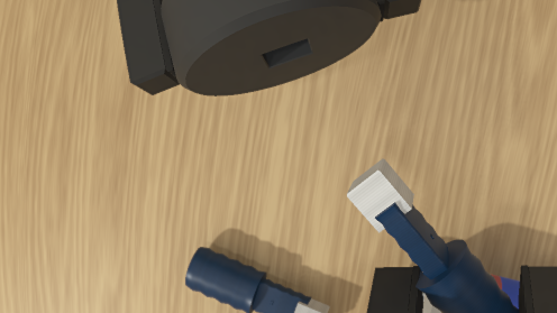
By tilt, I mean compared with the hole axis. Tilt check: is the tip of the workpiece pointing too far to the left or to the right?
left
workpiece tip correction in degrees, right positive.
22
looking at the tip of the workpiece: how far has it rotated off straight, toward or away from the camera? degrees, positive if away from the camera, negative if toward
-14°
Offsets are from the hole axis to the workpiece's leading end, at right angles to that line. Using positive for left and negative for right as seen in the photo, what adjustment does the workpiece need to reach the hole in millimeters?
+7.0 mm
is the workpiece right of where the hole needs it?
yes
